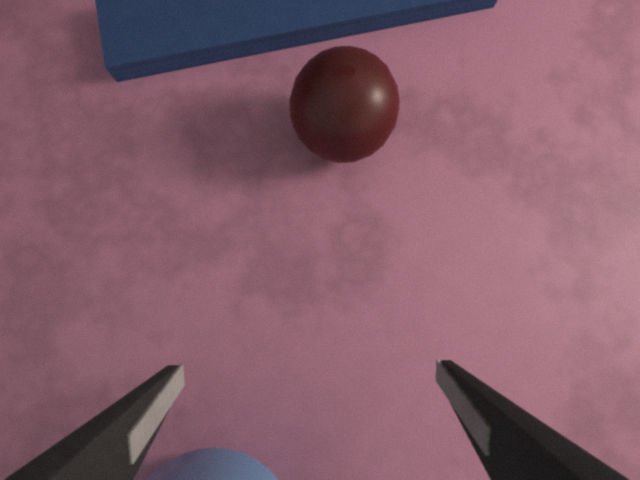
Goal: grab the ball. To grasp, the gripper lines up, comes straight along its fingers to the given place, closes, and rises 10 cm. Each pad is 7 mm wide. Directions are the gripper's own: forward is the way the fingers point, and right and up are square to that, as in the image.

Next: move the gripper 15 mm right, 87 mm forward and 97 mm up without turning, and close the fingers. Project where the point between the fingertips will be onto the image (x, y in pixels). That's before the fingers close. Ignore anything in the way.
(337, 113)

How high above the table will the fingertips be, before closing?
10 mm

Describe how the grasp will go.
It's held firmly, and lifts cleanly.

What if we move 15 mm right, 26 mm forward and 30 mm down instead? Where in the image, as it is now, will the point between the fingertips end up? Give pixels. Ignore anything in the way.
(349, 411)
